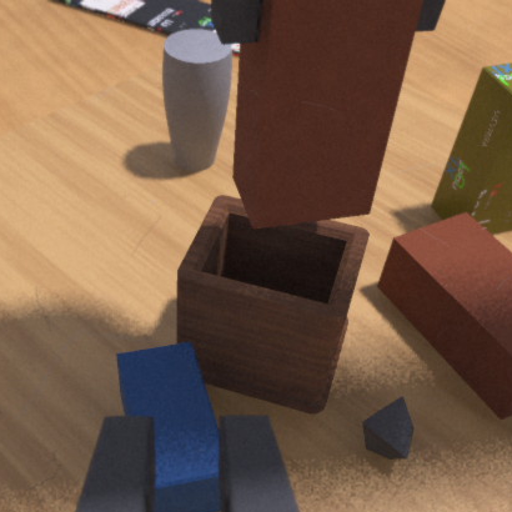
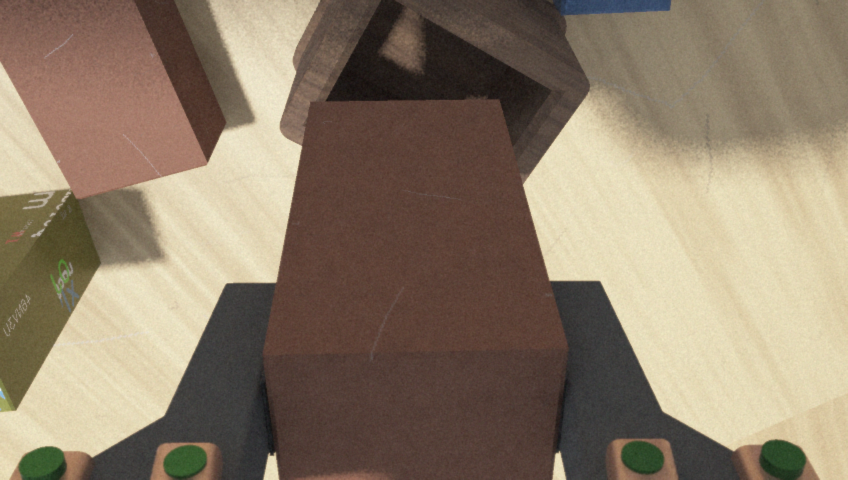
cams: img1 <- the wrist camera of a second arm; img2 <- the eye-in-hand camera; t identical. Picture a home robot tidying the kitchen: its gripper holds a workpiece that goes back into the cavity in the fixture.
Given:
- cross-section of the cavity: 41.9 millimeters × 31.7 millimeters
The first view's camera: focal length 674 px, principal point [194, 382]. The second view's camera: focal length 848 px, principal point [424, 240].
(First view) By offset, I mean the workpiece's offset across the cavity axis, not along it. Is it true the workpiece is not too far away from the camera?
No
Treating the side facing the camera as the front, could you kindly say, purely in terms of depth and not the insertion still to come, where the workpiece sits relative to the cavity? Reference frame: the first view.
Behind it
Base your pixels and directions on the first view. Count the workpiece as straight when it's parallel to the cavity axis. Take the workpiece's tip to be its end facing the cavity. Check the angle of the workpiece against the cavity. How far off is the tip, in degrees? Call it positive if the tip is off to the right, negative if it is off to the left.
+2°
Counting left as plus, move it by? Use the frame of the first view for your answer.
4.2 mm
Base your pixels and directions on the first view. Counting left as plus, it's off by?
-4.2 mm
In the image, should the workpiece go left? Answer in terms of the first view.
Yes
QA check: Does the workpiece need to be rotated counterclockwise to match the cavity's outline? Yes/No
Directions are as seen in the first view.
No
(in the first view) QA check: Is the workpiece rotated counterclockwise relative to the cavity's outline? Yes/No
Yes
